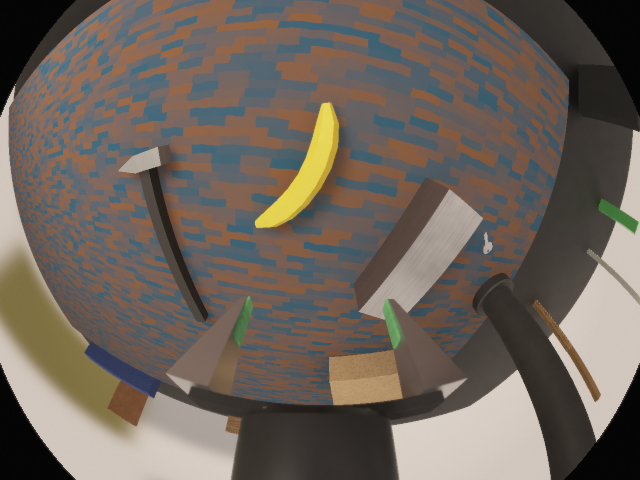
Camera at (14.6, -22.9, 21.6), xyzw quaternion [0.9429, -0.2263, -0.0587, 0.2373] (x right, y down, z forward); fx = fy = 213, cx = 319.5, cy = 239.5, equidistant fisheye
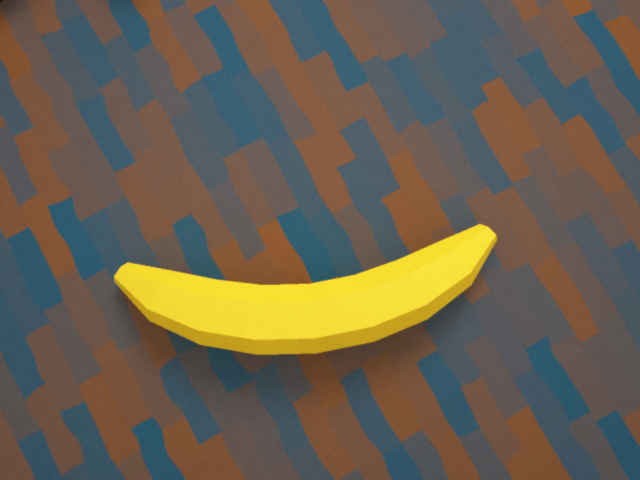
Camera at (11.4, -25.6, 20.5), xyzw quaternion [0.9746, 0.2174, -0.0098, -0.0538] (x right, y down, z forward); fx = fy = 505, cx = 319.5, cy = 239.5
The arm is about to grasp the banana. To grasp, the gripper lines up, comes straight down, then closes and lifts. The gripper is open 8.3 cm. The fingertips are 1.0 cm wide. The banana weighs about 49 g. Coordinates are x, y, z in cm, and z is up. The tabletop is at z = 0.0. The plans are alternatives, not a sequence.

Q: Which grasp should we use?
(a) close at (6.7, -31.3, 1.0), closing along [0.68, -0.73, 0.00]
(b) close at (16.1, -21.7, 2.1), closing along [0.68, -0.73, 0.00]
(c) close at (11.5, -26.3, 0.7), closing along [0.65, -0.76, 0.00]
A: (c)
